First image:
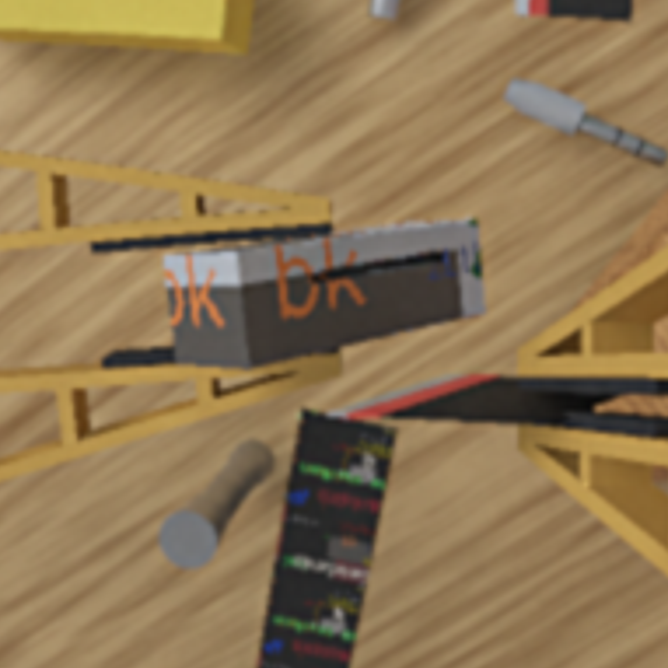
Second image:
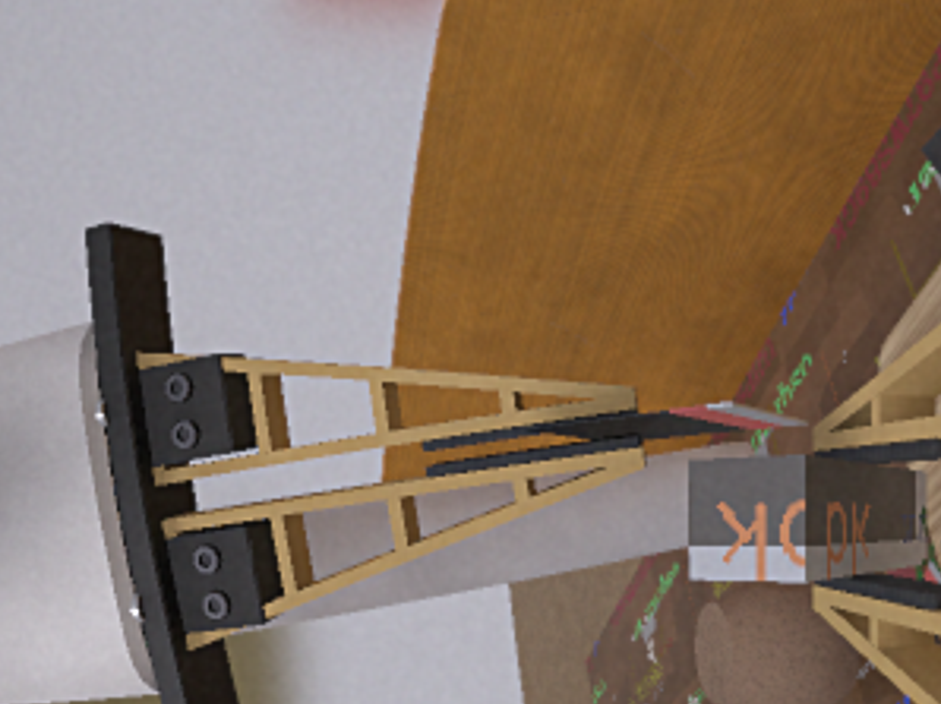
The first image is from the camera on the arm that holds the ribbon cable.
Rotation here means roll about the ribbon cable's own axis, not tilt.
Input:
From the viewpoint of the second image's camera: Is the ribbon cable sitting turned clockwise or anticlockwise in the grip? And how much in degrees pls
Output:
Clockwise, 12 degrees

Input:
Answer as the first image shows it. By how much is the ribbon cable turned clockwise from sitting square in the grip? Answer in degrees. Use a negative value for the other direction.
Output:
-12

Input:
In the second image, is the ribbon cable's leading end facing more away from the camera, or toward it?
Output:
Toward

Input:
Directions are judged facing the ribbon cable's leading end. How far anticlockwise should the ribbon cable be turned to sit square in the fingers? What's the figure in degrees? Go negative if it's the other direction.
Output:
+12

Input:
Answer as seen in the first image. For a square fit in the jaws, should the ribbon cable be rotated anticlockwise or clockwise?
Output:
Clockwise
